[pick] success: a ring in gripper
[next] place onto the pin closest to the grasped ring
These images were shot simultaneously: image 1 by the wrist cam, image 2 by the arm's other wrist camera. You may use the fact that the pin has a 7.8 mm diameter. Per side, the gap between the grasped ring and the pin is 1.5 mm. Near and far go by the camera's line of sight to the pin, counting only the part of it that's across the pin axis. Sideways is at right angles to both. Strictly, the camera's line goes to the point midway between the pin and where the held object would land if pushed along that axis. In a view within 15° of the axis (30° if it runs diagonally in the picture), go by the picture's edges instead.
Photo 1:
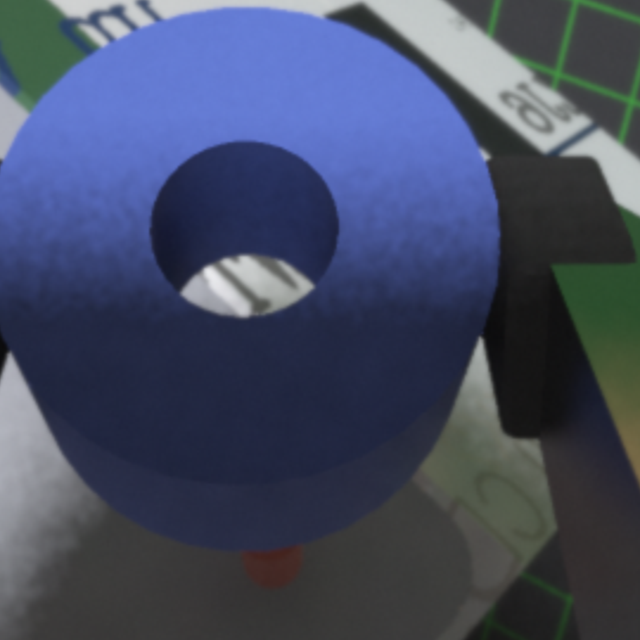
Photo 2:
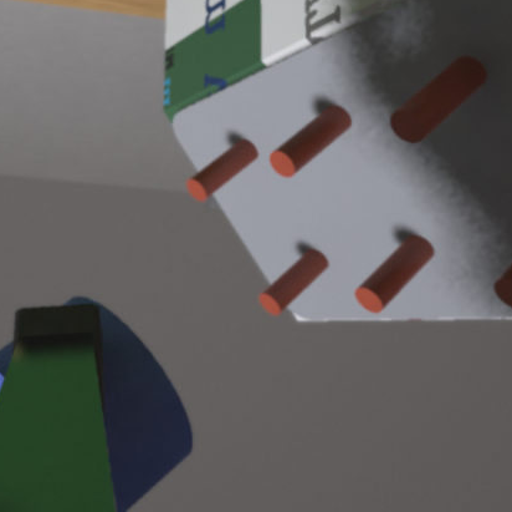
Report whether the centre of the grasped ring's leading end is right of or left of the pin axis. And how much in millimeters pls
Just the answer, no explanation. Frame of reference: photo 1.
Right, 0.2 mm

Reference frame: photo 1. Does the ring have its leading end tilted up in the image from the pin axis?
No

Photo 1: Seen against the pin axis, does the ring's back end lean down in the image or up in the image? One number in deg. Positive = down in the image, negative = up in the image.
-2.3

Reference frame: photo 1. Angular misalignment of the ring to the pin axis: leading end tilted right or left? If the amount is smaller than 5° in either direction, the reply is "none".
none
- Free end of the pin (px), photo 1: (269, 526)
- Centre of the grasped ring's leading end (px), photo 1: (249, 329)
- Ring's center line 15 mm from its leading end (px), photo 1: (245, 246)
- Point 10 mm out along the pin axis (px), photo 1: (267, 511)
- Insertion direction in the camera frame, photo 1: [-0.02, 0.45, 0.89]
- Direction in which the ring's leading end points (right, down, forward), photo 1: [-0.03, 0.48, 0.88]
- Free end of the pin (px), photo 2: (407, 126)
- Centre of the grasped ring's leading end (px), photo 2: (126, 375)
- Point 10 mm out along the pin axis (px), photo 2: (379, 151)
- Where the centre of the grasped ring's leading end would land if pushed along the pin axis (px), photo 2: (408, 126)
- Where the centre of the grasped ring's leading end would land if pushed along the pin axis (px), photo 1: (271, 528)
